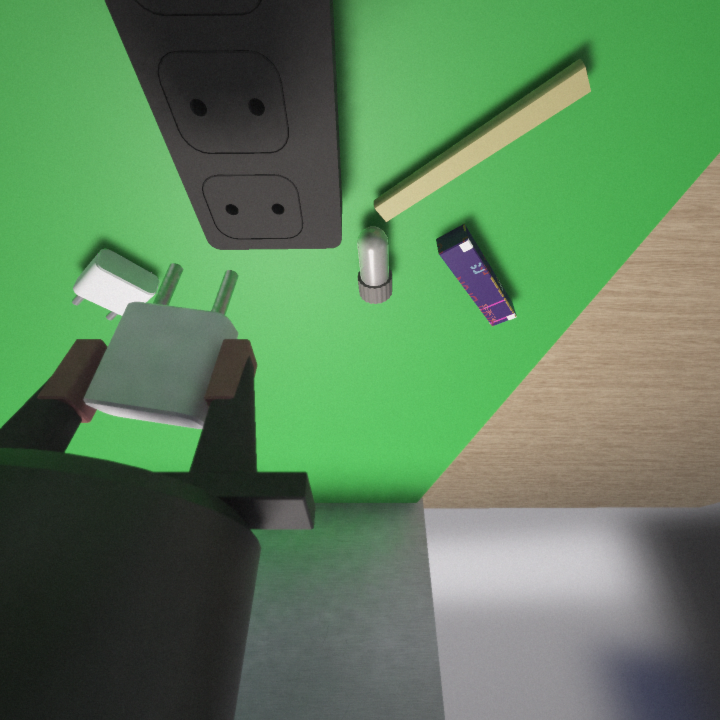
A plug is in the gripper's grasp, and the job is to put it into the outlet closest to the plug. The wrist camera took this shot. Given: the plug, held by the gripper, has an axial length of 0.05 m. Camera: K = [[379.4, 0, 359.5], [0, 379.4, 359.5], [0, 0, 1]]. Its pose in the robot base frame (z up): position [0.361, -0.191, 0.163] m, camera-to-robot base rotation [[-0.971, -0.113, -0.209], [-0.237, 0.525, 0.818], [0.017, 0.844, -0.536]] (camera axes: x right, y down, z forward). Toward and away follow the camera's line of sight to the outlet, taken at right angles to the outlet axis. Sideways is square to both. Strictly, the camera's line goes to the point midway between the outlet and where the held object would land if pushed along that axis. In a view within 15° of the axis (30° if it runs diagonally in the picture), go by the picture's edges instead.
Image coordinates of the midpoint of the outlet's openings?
[255, 209]

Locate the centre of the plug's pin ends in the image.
[204, 269]

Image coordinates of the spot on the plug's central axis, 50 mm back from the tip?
[147, 415]

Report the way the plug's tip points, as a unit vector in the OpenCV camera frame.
[0.15, -0.91, 0.40]

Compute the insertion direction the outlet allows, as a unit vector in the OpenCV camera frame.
[-0.02, -0.84, 0.54]

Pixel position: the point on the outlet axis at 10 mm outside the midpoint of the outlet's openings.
[251, 225]

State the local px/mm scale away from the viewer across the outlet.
2.0

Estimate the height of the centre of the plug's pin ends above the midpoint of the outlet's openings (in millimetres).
44 mm

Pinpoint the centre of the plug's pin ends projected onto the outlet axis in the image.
[238, 288]

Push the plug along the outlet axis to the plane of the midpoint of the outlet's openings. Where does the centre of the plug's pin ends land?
[227, 189]

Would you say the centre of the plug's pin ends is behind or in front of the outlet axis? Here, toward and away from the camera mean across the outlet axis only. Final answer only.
in front

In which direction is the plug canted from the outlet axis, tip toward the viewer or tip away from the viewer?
toward

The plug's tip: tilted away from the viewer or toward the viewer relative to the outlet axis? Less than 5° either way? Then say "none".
toward

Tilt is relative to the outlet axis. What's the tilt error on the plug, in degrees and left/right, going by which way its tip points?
5° right

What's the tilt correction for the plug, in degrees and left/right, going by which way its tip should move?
5° left

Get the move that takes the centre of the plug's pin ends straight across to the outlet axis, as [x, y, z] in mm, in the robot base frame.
[-10.7, 6.9, 0.0]

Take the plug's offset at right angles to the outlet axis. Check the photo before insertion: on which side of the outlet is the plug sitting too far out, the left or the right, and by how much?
The left, 12 mm

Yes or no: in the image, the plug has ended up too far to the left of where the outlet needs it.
Yes

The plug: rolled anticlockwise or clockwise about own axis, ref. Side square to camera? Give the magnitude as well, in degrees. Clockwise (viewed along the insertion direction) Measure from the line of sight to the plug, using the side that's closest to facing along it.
anticlockwise, 32°

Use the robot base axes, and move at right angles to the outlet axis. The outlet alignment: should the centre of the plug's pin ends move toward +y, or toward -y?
+y

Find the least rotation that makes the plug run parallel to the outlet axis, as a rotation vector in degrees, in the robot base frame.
[11, -7, 0]

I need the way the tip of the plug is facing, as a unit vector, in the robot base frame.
[-0.13, -0.19, -0.97]
